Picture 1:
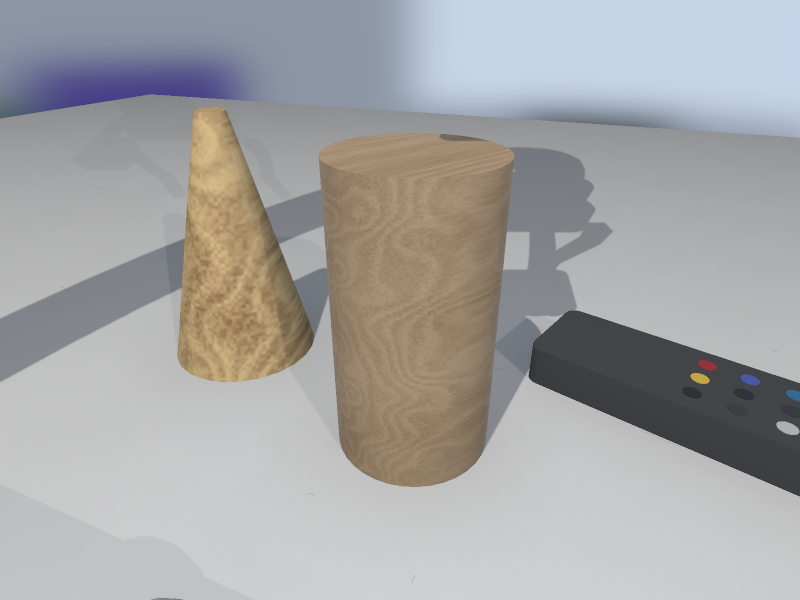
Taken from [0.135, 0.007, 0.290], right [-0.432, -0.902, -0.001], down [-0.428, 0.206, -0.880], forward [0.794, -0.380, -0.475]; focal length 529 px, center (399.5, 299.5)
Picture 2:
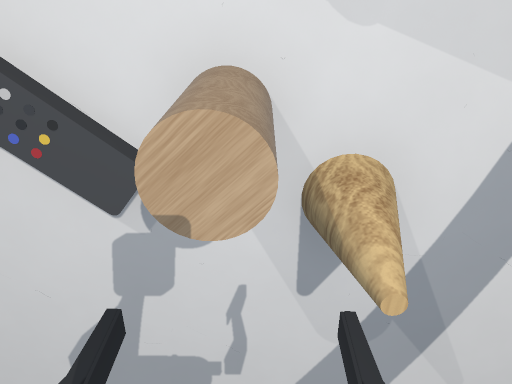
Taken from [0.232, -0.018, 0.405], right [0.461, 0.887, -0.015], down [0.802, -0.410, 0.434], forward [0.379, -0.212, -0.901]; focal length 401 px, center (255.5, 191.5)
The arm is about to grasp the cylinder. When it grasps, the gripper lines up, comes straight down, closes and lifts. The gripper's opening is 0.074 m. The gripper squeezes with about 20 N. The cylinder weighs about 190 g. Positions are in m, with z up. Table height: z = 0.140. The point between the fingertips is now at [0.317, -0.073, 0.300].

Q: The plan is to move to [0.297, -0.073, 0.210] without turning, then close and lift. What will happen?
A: It's held firmly, and lifts cleanly.
